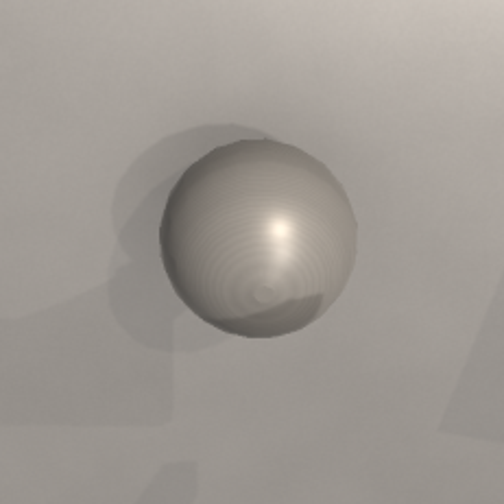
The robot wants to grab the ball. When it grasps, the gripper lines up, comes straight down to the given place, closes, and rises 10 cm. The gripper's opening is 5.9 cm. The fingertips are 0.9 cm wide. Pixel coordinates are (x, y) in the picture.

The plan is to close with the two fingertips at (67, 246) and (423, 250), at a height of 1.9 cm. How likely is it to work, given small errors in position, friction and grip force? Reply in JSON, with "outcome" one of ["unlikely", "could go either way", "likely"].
{"outcome": "likely"}
